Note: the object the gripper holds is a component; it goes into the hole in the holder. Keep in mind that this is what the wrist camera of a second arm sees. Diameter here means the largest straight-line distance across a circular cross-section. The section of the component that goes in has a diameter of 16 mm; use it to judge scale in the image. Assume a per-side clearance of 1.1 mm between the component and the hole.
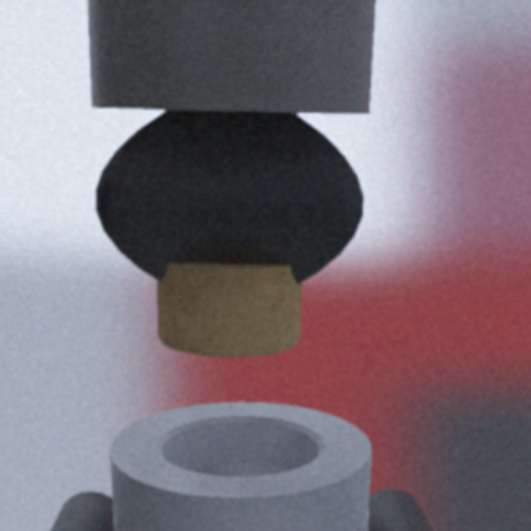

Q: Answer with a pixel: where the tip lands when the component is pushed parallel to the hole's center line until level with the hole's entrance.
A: (230, 438)
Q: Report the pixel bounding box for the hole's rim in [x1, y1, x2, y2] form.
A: [161, 417, 319, 474]
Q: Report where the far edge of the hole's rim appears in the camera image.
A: (240, 417)
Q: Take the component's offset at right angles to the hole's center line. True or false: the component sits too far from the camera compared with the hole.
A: True
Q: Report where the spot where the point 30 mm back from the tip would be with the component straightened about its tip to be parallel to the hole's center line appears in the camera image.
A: (225, 50)
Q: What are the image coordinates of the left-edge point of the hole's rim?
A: (161, 444)
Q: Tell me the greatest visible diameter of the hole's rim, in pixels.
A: 158 px
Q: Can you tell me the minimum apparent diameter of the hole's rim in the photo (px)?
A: 57 px
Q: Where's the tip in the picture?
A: (228, 340)
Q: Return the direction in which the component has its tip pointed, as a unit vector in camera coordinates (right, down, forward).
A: [-0.02, 0.94, 0.33]
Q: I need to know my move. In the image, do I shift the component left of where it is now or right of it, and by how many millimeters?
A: Right of it, 1 mm
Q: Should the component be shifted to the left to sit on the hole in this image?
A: No
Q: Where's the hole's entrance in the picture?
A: (240, 443)
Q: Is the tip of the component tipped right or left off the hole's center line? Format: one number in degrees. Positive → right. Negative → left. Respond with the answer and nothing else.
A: -1.2
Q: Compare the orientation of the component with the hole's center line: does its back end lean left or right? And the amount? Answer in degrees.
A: Right, 1.2°
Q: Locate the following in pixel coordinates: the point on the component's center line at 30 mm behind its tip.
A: (231, 51)
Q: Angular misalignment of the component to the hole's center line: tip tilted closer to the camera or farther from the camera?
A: Closer
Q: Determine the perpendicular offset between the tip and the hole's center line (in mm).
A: 2 mm
